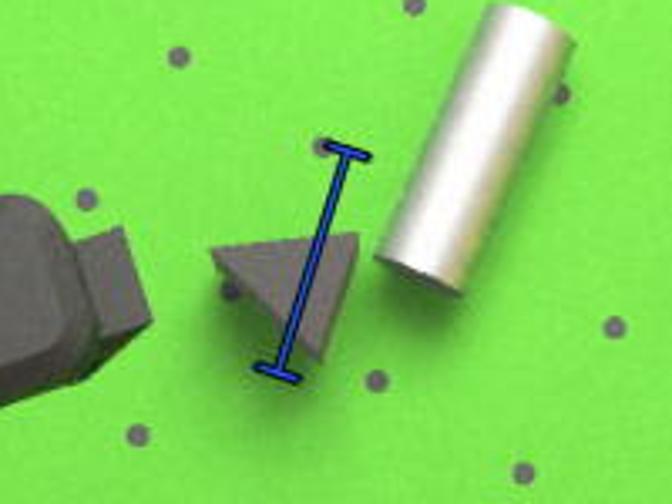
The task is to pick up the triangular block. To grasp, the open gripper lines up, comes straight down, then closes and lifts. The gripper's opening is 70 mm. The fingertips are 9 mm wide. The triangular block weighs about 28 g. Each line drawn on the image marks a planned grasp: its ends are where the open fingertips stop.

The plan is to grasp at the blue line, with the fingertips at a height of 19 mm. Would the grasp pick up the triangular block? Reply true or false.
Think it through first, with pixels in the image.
Open fingertips: (277, 372) and (347, 151)
Way in: clear.
The fingers overlap it by 23 mm from their tips.
Width at the pads: 30 mm
Once gripped, the pads press on it about 25° from head-on.
Weight: about 28 g
Center of mass: (297, 286), 2 mm horizontally from the middle of where it's gripped
The pads can hold that.
Answer: true
